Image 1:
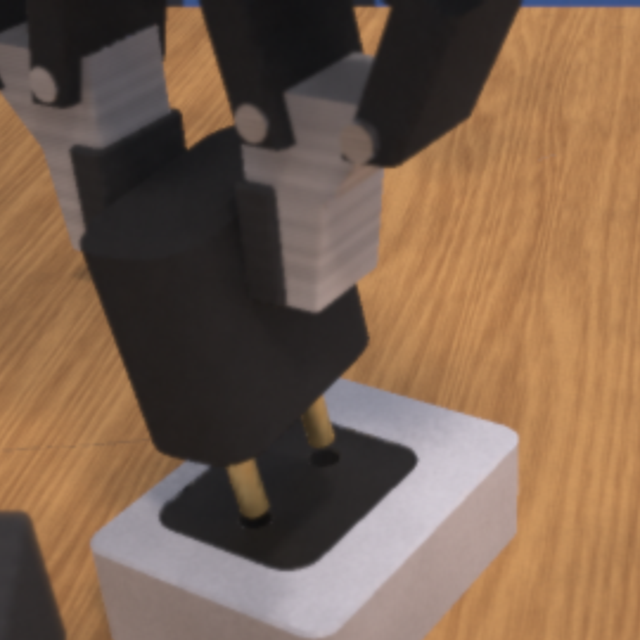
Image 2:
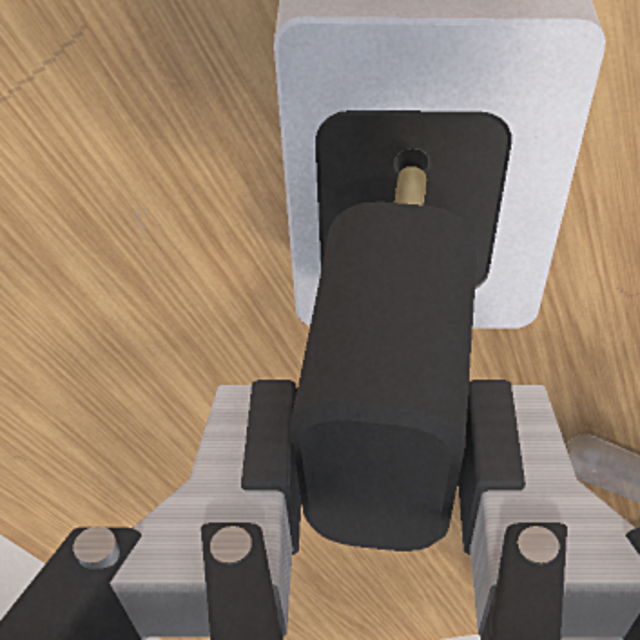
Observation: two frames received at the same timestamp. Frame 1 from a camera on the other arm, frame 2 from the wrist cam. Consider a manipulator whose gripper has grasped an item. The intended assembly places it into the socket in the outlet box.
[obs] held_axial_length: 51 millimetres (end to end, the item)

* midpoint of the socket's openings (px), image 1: (290, 486)
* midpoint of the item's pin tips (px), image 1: (289, 475)
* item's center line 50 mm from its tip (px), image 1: (203, 184)
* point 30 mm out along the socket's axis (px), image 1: (272, 319)
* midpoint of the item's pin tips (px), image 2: (410, 220)
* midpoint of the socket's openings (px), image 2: (409, 212)
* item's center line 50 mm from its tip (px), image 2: (375, 489)
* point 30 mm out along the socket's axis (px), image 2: (415, 346)
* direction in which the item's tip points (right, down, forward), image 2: [0.12, -0.84, 0.53]
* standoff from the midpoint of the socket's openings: 2.1 mm
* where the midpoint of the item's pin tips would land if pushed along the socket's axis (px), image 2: (409, 212)
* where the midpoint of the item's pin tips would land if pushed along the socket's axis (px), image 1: (291, 486)

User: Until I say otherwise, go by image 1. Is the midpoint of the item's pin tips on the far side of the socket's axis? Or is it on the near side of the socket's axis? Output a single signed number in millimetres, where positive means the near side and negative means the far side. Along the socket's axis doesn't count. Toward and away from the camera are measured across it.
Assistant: +0.1

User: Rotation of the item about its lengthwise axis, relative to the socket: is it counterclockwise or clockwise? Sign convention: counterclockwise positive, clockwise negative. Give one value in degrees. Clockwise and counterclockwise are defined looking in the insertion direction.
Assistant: +1

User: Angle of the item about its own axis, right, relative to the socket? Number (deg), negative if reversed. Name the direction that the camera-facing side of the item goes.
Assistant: +1

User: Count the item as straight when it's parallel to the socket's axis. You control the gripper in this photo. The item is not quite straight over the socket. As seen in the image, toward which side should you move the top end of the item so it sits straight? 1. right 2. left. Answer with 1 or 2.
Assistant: 1

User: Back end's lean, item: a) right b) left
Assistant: b

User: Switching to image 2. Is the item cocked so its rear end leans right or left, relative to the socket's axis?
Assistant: left

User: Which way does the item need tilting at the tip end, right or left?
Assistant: Left
